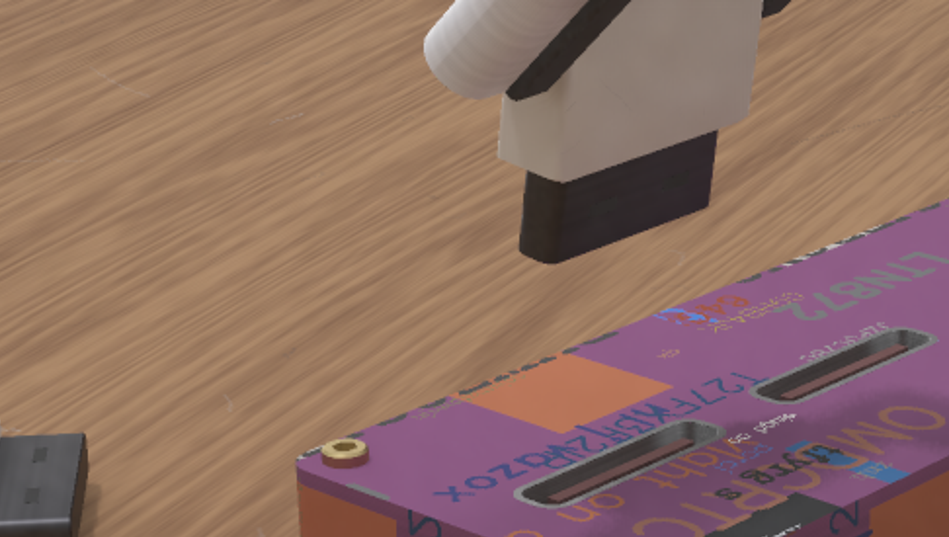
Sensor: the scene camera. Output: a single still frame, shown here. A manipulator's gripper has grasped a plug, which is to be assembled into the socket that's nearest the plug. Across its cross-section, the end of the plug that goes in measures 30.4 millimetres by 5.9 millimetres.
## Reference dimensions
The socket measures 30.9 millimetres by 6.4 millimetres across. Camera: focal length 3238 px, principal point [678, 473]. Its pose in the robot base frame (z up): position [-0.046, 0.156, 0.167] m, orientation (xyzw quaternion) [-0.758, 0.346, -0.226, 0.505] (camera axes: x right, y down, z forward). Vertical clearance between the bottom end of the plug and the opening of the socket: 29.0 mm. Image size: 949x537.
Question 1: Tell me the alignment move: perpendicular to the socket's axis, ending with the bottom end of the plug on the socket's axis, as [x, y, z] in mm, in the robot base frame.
[-1.2, -1.6, 0.0]
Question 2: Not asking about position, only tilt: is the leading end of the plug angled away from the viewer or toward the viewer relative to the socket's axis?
away
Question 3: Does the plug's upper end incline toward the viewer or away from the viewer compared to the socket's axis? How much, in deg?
4.2° toward
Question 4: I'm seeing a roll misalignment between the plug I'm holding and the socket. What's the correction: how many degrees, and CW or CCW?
2.7° CW
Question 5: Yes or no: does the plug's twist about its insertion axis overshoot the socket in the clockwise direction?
No
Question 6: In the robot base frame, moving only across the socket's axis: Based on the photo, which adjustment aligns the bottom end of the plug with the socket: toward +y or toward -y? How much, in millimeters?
2 mm -y
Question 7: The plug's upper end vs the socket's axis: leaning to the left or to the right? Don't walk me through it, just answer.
right
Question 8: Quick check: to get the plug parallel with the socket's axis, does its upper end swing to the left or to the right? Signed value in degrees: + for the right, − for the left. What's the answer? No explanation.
-6.7
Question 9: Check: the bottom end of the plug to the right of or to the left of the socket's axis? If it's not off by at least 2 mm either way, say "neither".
neither
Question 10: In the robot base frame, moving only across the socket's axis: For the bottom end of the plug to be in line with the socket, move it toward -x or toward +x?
-x
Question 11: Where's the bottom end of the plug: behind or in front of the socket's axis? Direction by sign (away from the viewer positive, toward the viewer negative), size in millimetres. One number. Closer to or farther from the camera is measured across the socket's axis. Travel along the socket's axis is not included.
2
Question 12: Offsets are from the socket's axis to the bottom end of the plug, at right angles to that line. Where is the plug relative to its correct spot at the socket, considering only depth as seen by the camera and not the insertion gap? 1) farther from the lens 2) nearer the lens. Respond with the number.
1
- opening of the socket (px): [622, 462]
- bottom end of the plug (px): [615, 228]
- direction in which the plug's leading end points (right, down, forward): [-0.11, 0.89, 0.45]
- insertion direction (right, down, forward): [0.01, 0.92, 0.39]
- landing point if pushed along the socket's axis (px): [619, 456]
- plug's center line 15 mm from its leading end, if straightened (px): [613, 104]
